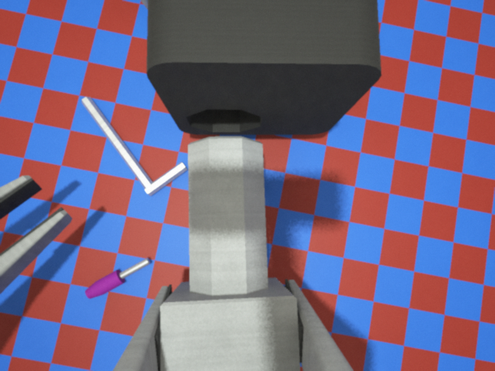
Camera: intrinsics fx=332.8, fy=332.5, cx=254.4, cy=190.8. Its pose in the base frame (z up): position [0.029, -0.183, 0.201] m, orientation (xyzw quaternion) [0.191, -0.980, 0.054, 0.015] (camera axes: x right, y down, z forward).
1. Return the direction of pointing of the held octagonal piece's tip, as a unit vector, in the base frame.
[0.41, -0.91, -0.01]
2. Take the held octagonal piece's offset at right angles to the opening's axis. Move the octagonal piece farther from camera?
Yes
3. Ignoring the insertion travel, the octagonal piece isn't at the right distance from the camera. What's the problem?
It's too close to the camera.
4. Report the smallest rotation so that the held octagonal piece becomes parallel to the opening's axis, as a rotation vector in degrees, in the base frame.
[-1, 0, -1]
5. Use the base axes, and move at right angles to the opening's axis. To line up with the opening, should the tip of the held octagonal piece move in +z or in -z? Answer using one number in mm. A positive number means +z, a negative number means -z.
-3.5
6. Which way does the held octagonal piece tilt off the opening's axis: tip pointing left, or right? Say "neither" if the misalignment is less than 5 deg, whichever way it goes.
neither
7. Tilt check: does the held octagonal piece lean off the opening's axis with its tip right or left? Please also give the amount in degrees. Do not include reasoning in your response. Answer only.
1 deg left
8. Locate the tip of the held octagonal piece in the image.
[225, 145]
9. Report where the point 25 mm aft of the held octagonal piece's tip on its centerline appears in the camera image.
[226, 197]
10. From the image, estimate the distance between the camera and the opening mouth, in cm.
16.8 cm
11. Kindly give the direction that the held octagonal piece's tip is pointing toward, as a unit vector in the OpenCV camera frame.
[-0.04, -0.99, 0.11]
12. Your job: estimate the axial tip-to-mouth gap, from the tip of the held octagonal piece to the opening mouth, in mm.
12.7
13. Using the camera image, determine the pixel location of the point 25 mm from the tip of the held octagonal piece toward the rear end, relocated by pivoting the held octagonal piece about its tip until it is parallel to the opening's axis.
[225, 197]
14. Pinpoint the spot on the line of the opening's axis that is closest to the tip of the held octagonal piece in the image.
[225, 147]
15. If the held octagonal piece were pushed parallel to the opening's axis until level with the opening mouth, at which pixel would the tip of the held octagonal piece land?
[225, 119]
